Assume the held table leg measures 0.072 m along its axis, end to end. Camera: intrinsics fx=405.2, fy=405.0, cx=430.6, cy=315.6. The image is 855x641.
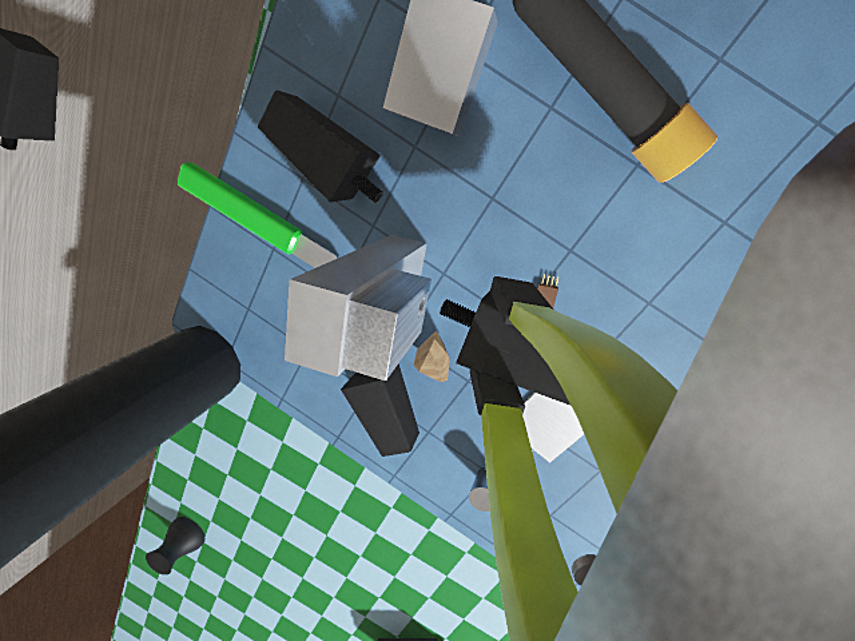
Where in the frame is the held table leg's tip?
x=443, y=306
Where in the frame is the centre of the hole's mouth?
x=421, y=307
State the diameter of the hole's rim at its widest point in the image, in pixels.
20 px
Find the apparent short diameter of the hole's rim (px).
4 px
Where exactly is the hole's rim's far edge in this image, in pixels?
x=422, y=308
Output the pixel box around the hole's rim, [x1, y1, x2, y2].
[417, 297, 424, 317]
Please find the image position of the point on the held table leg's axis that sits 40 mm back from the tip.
x=527, y=345
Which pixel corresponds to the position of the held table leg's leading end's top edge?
x=447, y=298
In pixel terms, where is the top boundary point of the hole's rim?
x=423, y=297
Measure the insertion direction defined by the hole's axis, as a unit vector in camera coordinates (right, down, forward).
[-0.95, -0.26, 0.16]
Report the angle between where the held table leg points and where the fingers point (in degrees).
68°
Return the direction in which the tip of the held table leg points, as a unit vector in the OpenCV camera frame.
[-0.88, -0.41, 0.22]
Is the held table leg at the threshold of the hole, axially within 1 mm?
No
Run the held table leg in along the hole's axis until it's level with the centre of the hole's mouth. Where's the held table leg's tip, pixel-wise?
x=423, y=301
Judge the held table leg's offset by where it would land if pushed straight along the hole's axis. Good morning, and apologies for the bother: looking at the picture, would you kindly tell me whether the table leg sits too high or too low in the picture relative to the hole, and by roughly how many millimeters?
Too high, by 3.1 mm
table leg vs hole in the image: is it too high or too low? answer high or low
high
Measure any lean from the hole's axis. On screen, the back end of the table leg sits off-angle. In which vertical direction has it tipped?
Down
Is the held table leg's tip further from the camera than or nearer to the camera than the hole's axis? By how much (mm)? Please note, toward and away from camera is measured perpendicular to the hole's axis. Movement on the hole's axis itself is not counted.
Hard to tell from this view: somewhere between 0.0 mm and 13.0 mm further. A closer look or another angle would help.
